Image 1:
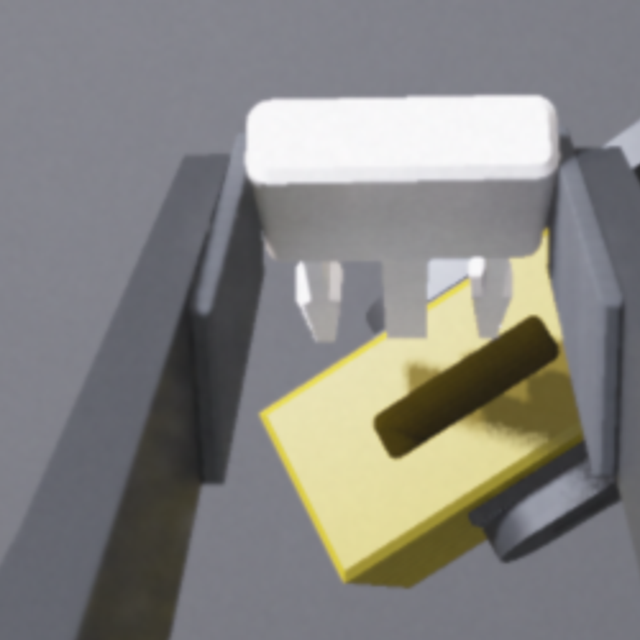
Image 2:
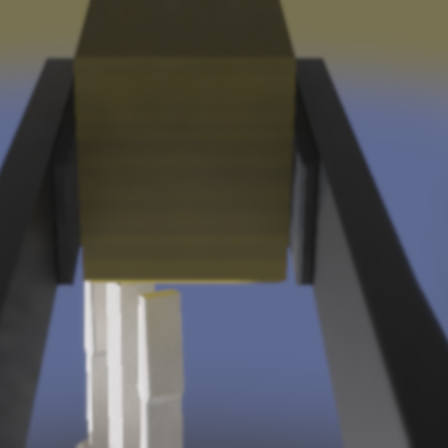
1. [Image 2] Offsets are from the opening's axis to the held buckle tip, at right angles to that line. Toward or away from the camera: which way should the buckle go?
Toward the camera
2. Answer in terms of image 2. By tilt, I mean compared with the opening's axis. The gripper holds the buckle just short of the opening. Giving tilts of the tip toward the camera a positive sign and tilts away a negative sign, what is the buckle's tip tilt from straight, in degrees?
-18°
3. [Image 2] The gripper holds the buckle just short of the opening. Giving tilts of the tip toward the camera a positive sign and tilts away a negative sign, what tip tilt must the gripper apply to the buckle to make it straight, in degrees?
+18°
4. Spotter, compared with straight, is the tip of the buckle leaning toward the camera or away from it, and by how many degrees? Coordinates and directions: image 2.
Away from the camera, 18°
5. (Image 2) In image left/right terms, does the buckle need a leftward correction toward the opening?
No
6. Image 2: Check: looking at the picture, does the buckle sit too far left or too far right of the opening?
Too far left
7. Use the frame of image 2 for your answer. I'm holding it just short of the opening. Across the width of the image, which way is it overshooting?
To the left.
